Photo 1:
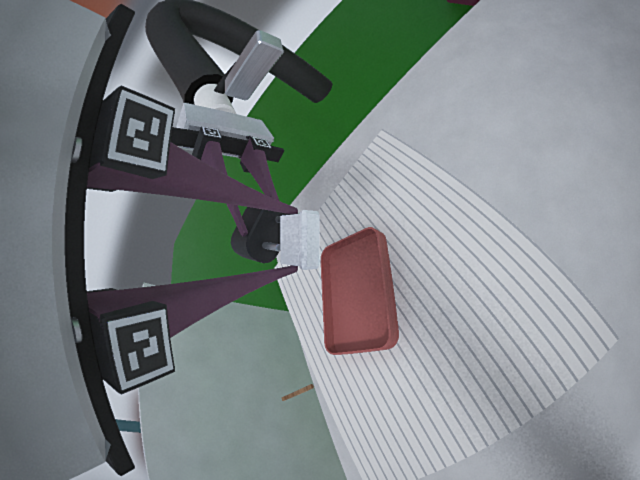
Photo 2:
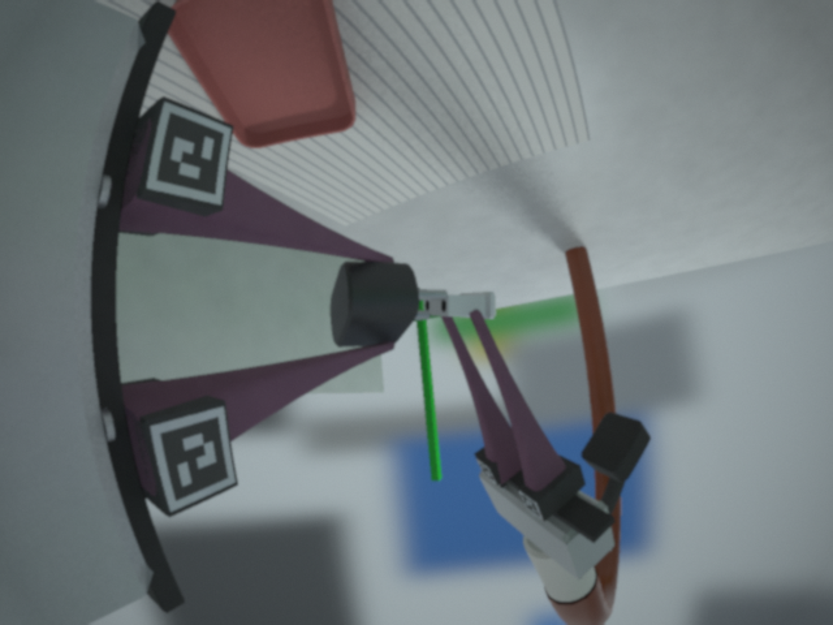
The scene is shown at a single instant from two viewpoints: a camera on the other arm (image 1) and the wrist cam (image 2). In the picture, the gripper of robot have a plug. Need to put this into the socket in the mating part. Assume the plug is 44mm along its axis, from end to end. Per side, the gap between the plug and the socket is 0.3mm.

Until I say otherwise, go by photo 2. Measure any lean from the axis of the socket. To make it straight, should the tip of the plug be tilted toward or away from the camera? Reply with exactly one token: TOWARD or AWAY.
TOWARD
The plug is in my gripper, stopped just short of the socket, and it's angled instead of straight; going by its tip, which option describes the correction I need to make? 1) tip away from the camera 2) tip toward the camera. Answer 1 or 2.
2
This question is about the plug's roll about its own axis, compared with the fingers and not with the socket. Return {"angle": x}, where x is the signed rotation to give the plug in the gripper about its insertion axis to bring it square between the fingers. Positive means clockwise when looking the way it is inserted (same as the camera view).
{"angle": 28}
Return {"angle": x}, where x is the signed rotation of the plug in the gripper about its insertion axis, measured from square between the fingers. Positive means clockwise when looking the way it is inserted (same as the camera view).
{"angle": -28}
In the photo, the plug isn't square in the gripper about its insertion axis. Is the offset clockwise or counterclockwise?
Counterclockwise
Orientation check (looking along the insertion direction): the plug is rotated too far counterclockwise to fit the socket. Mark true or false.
True
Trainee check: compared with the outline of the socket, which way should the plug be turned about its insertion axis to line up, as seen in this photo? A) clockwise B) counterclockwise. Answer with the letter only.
A
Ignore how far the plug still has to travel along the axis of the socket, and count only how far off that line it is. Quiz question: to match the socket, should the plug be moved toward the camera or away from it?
Away from it
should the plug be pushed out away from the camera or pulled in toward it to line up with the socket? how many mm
pushed out away from the camera, 3.8 mm
